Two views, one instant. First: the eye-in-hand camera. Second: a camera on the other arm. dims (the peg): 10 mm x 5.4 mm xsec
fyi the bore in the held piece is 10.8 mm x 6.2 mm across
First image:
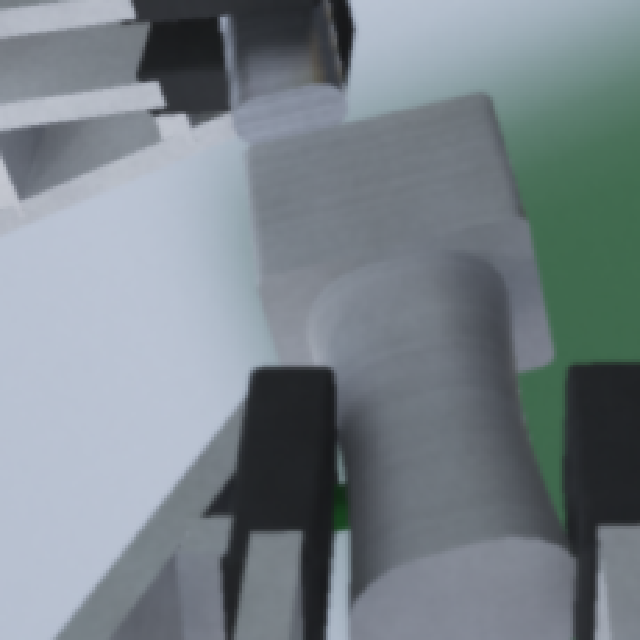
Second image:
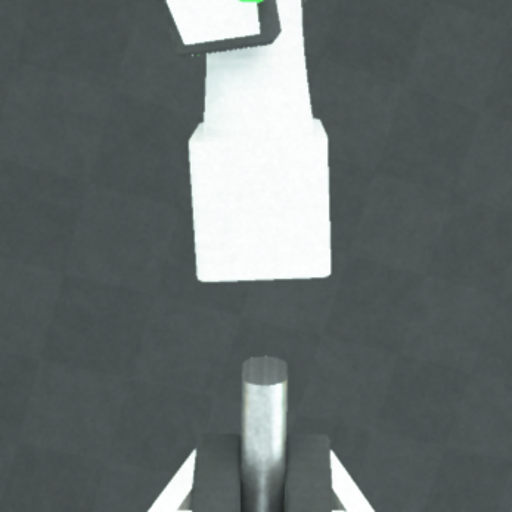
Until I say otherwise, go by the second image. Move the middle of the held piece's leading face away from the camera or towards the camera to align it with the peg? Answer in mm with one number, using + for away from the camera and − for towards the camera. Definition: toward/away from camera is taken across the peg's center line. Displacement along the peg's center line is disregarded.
-6.5

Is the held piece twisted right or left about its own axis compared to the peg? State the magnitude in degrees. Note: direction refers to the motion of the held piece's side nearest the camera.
0 degrees

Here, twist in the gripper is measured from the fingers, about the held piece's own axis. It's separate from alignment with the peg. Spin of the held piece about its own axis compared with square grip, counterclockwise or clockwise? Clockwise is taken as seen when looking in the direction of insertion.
counterclockwise

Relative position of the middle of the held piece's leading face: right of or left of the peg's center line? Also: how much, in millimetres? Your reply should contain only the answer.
left, 0.2 mm

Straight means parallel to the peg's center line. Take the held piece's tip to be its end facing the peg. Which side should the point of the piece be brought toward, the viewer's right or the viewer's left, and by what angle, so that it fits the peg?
The viewer's left, 3°

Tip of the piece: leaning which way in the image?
Right

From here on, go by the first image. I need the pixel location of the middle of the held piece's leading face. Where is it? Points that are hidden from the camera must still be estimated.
x=383, y=190

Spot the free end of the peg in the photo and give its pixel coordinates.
x=290, y=115

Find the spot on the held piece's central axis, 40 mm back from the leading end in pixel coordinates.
x=462, y=578

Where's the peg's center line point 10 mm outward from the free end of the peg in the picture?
x=302, y=192

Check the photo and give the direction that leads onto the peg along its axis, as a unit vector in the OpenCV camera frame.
[-0.23, -0.59, 0.77]

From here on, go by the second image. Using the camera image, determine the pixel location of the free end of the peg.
x=264, y=370

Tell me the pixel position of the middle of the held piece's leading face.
x=264, y=259

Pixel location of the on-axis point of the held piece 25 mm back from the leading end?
x=255, y=51

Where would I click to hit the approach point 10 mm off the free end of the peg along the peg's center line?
x=266, y=291

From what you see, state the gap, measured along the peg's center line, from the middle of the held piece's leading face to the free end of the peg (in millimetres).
12.3 mm

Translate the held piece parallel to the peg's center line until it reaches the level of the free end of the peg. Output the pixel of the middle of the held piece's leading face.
x=263, y=352

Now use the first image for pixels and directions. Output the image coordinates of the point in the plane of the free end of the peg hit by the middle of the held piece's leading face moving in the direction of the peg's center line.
x=364, y=95

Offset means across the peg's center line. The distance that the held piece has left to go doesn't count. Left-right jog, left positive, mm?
6.5 mm

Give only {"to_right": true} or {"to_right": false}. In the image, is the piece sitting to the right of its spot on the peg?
{"to_right": true}
